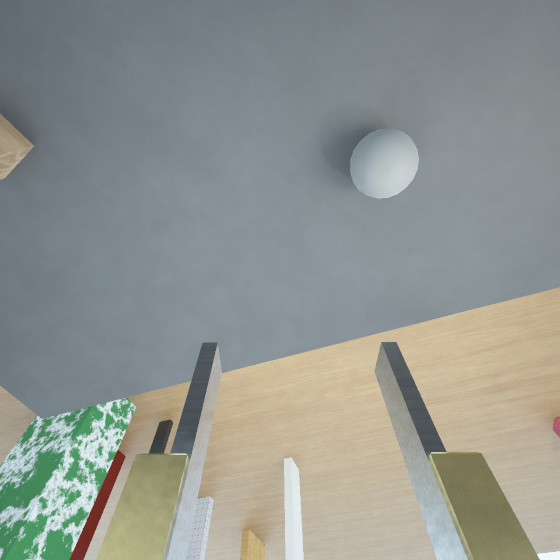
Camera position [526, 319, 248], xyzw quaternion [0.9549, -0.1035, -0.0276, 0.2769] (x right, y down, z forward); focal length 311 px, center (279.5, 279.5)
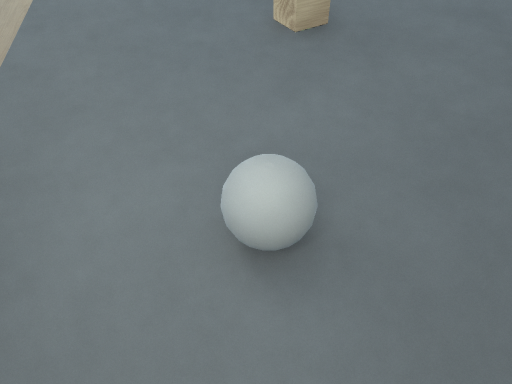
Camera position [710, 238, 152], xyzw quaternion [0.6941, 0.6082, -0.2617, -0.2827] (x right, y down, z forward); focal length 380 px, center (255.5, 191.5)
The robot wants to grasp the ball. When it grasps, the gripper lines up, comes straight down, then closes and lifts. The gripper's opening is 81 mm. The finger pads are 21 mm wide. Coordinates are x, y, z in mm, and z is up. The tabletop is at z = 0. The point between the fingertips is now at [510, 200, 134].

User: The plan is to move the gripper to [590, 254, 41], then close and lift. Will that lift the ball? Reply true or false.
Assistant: false

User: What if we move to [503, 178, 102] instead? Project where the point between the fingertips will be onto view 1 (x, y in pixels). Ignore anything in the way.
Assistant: [290, 345]

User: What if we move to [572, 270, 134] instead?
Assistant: [426, 202]
